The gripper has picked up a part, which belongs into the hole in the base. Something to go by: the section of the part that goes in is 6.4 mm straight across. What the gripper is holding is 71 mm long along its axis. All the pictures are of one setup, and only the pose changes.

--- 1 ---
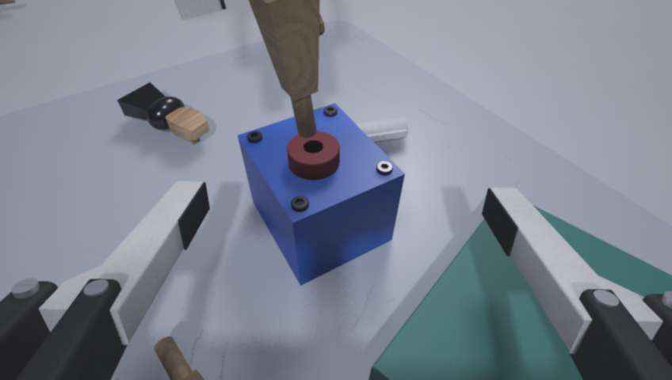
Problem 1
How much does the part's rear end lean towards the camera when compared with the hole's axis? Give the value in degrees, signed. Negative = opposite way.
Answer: -0.9
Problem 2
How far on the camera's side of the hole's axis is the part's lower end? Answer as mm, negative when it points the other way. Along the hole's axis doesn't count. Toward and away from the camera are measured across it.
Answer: 3.4

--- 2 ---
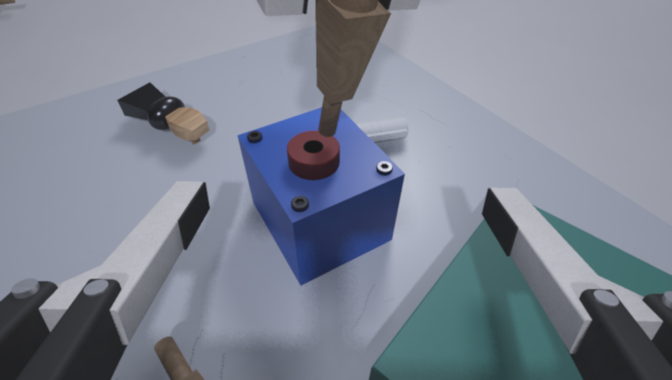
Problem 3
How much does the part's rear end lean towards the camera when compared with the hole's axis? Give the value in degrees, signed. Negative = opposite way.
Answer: 4.0
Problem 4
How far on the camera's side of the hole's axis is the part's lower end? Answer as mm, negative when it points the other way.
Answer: -1.8
